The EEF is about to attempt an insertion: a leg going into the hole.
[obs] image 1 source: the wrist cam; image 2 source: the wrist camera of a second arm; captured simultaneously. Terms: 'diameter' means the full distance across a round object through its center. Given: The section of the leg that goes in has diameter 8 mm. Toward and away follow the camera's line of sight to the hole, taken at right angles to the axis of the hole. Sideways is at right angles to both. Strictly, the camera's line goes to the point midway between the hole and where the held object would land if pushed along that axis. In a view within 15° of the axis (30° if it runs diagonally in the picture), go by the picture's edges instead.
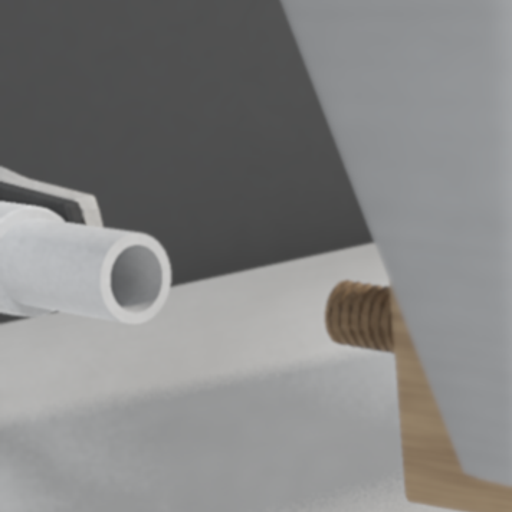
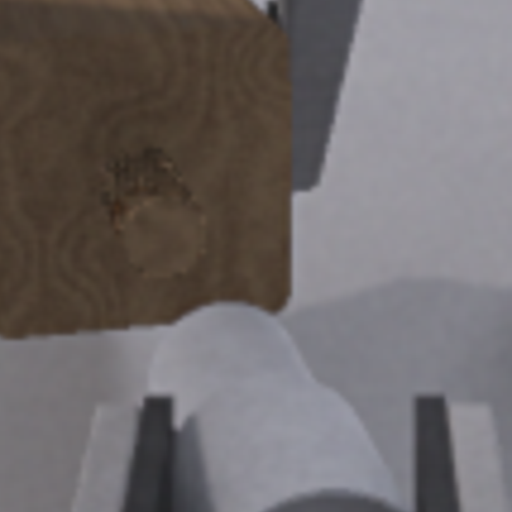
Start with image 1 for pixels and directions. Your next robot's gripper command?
It's lined up and straight, so push it straight in.
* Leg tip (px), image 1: (341, 311)
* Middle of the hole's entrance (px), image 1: (137, 279)
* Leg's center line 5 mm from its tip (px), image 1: (379, 318)
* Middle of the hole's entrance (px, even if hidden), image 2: (223, 374)
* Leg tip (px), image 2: (164, 238)
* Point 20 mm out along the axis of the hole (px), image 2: (181, 278)
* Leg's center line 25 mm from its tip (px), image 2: (126, 151)
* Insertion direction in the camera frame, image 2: [0.23, 0.20, -0.95]
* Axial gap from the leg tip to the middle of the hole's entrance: 29.7 mm
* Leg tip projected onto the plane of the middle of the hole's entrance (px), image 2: (224, 373)
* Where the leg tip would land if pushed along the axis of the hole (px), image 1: (136, 278)
